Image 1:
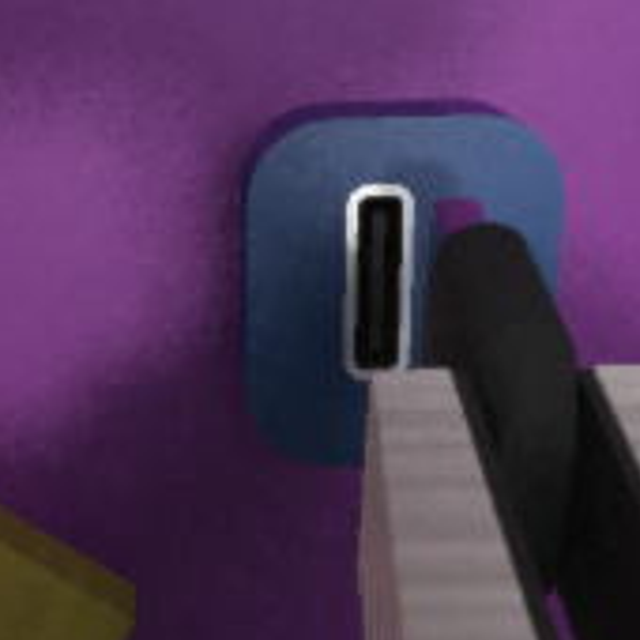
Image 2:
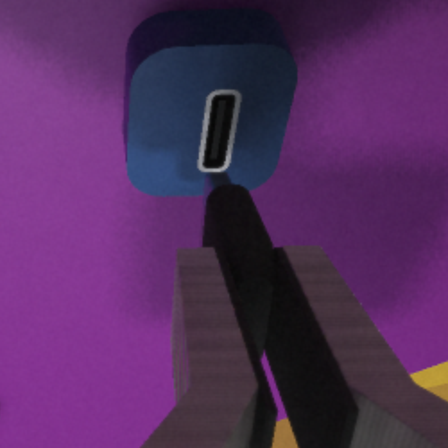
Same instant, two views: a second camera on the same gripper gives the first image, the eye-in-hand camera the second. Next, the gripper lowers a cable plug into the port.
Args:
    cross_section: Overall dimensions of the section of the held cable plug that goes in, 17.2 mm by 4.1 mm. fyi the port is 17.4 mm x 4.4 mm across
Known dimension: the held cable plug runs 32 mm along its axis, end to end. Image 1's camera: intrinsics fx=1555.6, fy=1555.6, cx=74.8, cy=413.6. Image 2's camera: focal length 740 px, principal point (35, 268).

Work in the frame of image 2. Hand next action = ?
Swing the cable plug's rear end 4° left and 14° farther from the camera, pivoting on its tip. Shift the cable plug 4.2 mm right and 2.8 mm closer to the camera. Then guide it straight in.
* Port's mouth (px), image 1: (378, 284)
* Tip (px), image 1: (448, 289)
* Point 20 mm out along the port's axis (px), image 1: (410, 338)
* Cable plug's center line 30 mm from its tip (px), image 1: (520, 496)
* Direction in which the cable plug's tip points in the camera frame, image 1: [0.04, -0.54, 0.84]
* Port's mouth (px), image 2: (218, 132)
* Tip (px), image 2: (212, 214)
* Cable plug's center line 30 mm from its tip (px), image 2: (247, 314)
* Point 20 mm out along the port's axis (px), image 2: (235, 203)
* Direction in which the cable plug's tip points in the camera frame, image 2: [0.04, -0.54, 0.84]
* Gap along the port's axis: 18.7 mm
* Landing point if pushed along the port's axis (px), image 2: (199, 149)
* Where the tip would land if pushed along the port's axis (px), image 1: (413, 243)
